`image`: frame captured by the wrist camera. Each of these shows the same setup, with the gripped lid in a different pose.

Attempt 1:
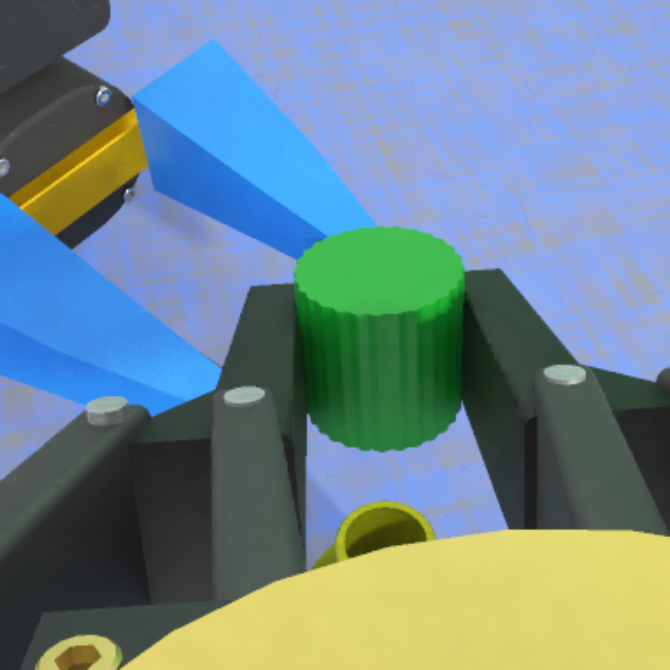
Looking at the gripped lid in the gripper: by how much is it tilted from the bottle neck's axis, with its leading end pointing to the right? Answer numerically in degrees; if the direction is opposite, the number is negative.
+1
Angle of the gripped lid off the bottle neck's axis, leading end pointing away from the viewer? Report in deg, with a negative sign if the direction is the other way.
-10
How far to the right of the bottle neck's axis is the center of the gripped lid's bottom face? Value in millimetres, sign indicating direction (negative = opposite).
+0.1
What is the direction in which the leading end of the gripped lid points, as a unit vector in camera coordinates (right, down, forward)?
[0.06, 0.82, 0.57]

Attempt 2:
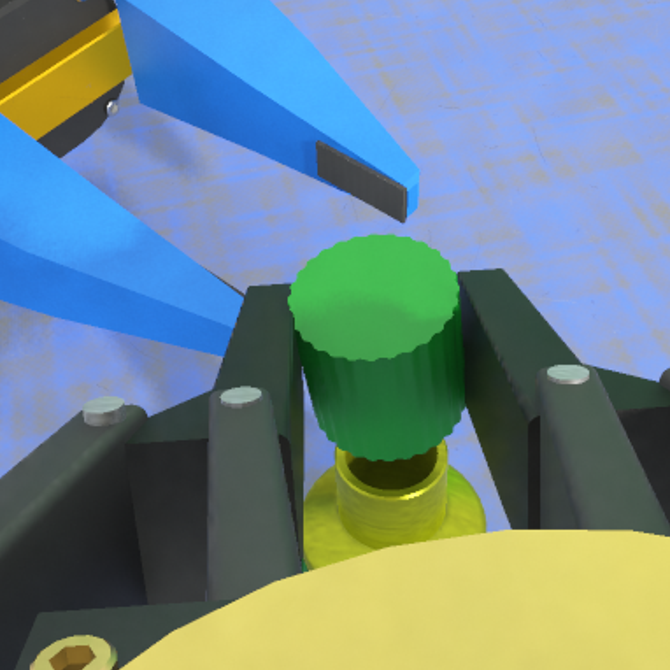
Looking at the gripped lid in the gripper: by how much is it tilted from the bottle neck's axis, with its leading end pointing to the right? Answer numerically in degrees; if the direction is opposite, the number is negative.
+5
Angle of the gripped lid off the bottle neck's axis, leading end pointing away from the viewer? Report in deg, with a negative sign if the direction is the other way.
+4
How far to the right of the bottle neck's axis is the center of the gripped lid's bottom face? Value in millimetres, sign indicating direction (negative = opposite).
-0.1
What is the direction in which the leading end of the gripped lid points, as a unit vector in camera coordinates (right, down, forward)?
[0.15, 0.65, 0.75]

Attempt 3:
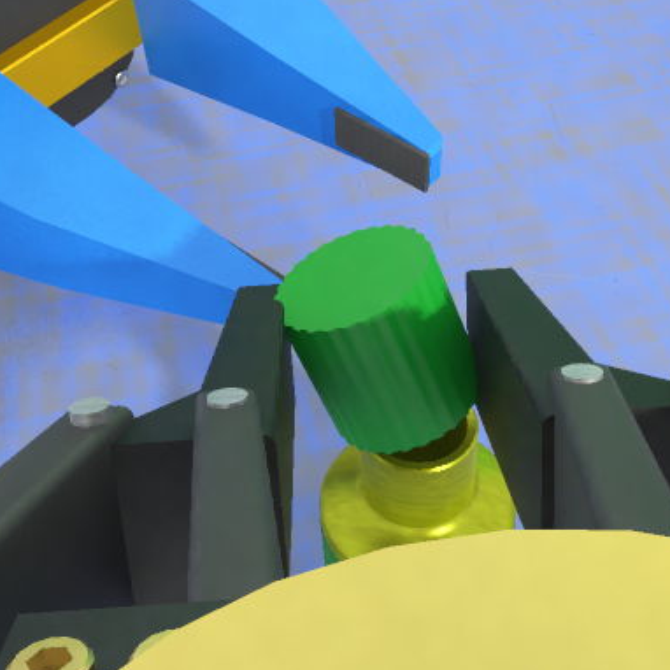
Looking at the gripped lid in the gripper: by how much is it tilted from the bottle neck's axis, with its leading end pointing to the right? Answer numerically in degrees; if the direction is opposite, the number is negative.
+20
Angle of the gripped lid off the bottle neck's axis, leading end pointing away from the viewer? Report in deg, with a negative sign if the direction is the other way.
-8
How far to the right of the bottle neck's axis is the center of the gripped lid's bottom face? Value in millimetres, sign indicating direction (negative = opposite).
-1.8
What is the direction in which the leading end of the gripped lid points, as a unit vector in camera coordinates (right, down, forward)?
[0.38, 0.75, 0.55]

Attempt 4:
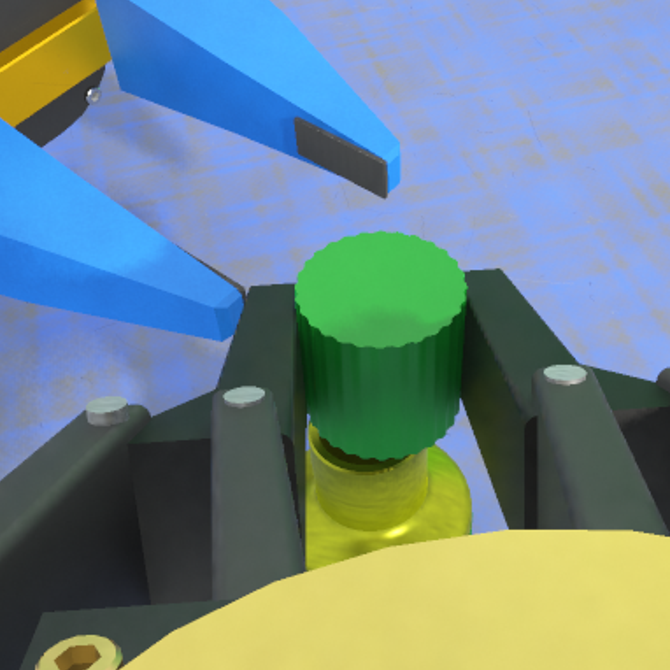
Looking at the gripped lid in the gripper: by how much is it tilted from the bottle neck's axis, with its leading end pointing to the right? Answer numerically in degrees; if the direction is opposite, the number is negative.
-2
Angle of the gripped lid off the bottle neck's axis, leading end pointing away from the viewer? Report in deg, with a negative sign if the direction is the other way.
+1
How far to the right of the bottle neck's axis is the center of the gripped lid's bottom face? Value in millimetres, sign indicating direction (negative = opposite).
+3.0
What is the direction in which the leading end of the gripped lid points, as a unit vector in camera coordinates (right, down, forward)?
[0.05, 0.70, 0.71]

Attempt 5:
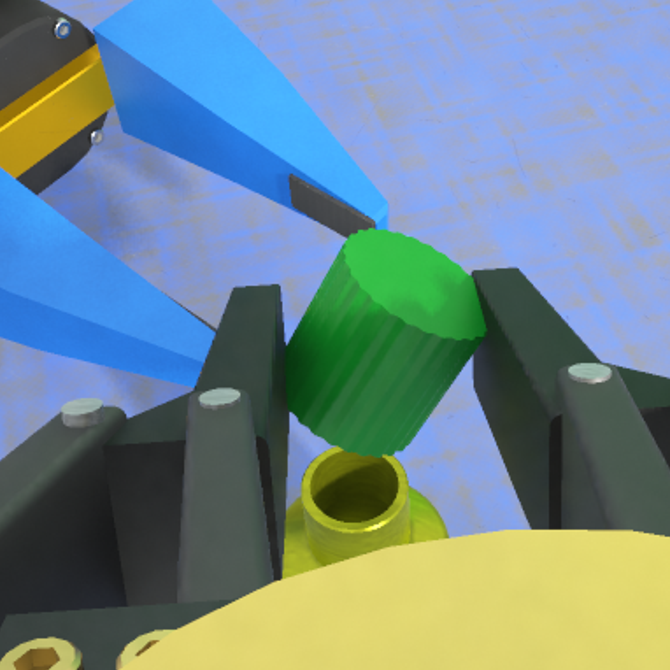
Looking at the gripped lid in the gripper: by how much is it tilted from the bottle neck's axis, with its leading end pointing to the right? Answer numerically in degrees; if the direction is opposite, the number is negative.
-30
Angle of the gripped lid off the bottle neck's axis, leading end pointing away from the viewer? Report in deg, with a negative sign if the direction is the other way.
-8
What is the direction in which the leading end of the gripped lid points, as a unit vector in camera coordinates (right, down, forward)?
[-0.43, 0.73, 0.54]
